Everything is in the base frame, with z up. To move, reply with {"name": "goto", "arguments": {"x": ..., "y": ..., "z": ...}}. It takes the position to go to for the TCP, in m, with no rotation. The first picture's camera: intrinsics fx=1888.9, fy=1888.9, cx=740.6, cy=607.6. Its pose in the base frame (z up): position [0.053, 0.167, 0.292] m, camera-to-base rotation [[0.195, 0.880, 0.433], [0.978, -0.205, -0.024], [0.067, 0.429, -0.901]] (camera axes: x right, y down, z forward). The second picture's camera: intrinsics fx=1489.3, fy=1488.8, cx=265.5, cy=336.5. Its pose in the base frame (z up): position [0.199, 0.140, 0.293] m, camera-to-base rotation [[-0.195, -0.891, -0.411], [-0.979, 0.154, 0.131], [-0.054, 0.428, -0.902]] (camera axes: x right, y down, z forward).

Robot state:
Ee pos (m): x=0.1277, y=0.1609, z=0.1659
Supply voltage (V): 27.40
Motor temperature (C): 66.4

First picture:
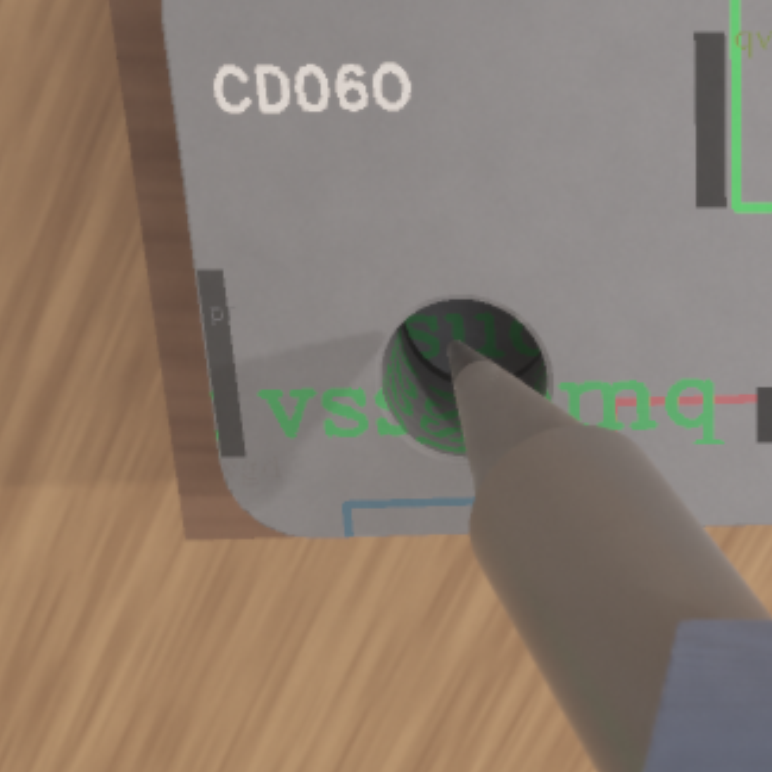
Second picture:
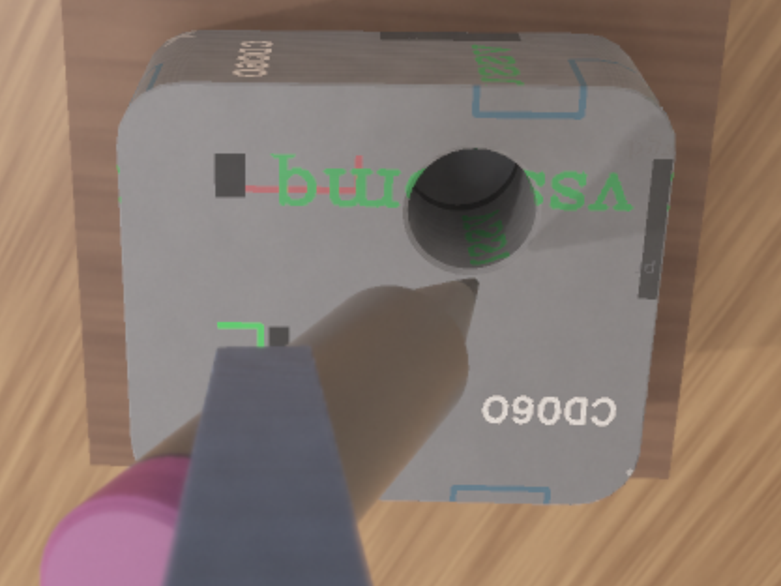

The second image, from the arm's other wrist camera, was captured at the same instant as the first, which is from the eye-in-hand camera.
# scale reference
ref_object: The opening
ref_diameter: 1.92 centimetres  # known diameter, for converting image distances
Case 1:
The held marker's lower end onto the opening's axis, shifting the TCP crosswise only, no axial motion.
{"name": "goto", "arguments": {"x": 0.1348, "y": 0.1592, "z": 0.1659}}
